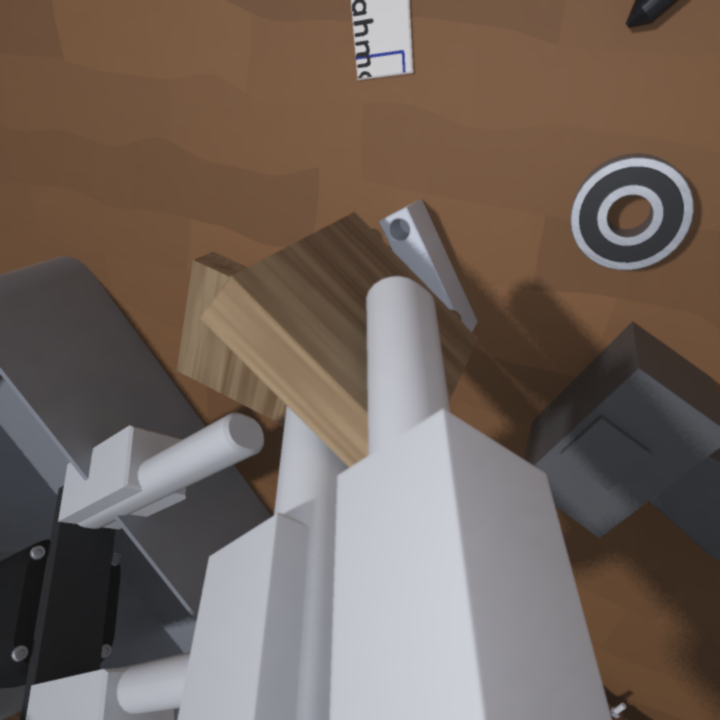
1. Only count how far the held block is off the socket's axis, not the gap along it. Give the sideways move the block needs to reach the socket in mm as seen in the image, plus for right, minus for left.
+3 mm
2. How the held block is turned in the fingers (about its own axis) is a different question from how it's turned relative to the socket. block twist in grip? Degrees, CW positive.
-4°
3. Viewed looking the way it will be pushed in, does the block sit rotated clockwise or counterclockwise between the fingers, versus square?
counterclockwise
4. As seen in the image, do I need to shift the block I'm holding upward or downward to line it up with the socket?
downward
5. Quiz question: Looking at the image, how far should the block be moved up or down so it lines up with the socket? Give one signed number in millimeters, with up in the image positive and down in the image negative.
-1 mm
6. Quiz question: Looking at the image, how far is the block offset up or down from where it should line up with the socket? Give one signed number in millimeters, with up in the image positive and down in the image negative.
+1 mm
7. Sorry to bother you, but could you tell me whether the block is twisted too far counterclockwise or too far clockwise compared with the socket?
Counterclockwise
